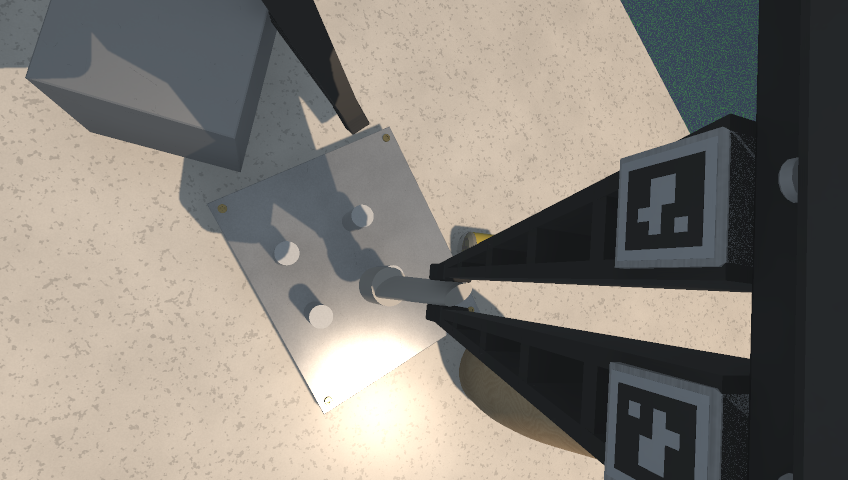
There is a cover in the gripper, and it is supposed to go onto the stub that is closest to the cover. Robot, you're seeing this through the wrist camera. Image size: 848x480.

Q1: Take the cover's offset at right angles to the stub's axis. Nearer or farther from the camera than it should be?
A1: nearer
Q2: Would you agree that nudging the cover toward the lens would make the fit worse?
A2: Yes
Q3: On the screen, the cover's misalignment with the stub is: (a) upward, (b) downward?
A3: (b) downward
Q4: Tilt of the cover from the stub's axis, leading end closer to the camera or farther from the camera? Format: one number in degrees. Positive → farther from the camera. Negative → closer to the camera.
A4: -6
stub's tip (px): (393, 276)
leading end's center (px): (375, 285)
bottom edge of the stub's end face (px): (392, 287)
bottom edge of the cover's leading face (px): (374, 303)
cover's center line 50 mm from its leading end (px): (419, 290)
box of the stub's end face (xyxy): [382, 265, 403, 287]
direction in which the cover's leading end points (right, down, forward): [-0.45, 0.03, 0.89]
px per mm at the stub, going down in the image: 1.9
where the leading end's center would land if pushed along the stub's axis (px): (375, 285)
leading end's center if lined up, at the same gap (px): (394, 276)
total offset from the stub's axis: 11 mm
